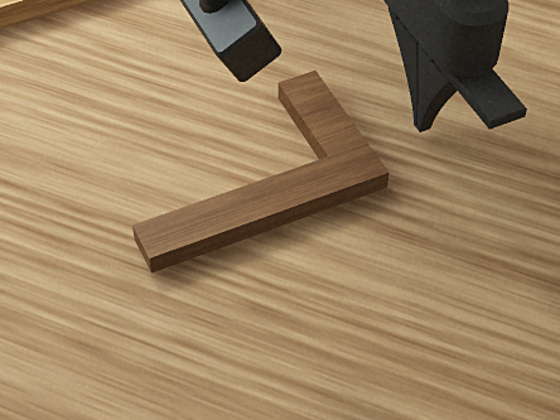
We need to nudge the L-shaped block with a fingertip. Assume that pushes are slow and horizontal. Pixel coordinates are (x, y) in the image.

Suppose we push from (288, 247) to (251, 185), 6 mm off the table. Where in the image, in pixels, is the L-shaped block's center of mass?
(282, 177)

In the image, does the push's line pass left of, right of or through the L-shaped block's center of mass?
Left of it

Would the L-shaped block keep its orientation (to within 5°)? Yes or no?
No
